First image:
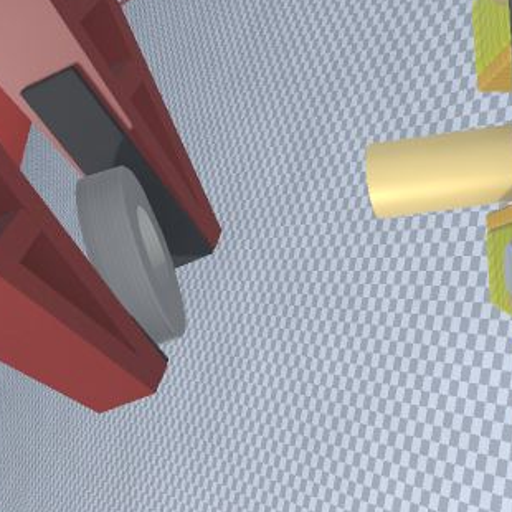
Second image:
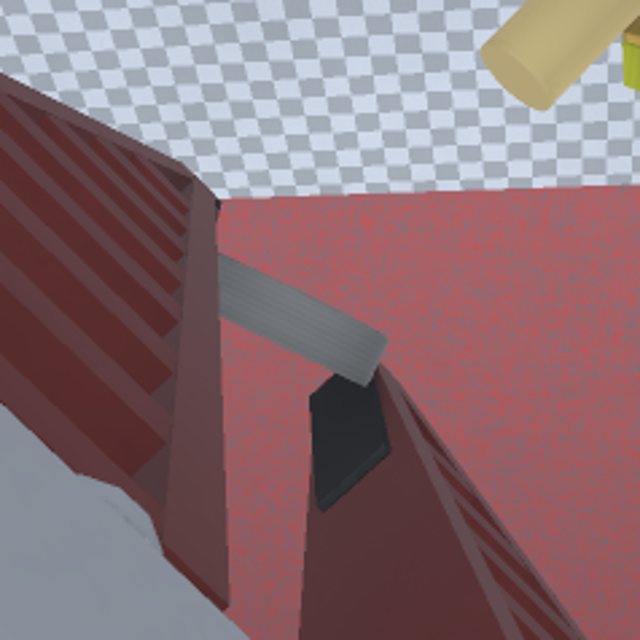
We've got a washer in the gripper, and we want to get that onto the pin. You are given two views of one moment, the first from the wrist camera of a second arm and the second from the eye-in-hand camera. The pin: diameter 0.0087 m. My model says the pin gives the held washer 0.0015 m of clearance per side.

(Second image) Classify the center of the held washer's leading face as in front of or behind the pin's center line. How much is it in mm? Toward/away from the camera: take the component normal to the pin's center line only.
5.7 mm behind

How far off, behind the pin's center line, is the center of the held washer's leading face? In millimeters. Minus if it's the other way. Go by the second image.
5.7

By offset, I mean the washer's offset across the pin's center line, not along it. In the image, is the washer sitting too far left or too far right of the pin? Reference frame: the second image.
Left

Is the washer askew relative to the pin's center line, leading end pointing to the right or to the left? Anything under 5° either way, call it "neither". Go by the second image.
Left

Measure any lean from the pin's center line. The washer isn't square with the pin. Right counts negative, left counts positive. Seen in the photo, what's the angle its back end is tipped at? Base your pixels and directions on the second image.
-18°

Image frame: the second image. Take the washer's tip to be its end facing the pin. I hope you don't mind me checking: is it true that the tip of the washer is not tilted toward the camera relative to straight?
No

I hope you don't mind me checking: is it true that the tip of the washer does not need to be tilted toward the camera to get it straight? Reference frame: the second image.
Yes
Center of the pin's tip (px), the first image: (375, 181)
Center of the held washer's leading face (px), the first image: (155, 251)
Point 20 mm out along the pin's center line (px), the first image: (208, 203)
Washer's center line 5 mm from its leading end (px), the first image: (114, 264)
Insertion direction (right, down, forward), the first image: [0.99, -0.13, -0.11]
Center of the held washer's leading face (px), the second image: (287, 288)
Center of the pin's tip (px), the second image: (514, 78)
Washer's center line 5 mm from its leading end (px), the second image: (264, 335)
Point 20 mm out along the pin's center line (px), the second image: (369, 227)
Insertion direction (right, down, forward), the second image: [0.69, -0.71, 0.11]
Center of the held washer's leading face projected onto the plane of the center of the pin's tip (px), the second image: (489, 80)
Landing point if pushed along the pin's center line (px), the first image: (386, 220)

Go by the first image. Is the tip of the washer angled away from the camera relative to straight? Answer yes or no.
yes
